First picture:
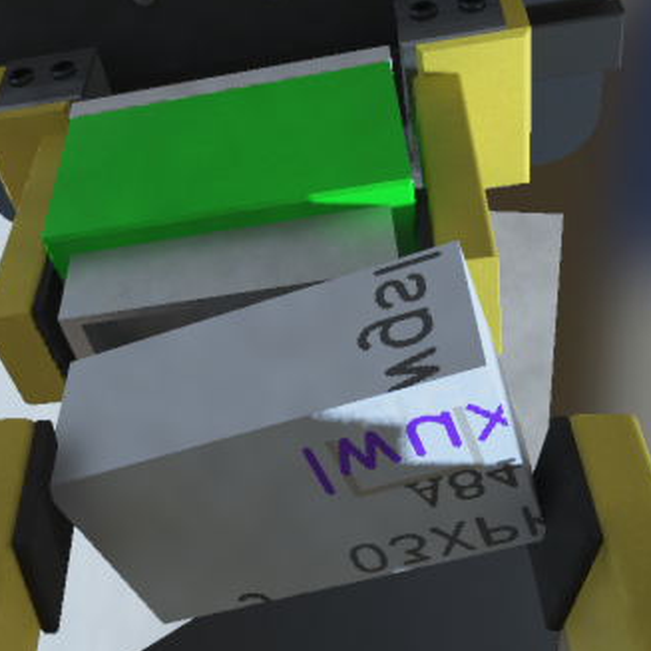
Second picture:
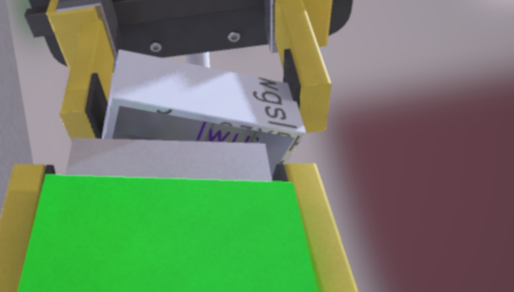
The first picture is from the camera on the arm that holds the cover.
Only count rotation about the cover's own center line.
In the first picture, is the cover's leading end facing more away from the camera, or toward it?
Away

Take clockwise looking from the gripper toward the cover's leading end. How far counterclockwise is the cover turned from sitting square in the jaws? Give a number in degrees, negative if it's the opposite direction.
23

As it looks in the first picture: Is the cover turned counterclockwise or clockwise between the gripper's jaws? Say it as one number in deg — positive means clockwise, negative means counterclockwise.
-23

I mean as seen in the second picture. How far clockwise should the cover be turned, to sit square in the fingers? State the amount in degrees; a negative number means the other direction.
-23

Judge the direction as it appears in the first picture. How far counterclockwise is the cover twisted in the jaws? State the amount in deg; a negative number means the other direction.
23
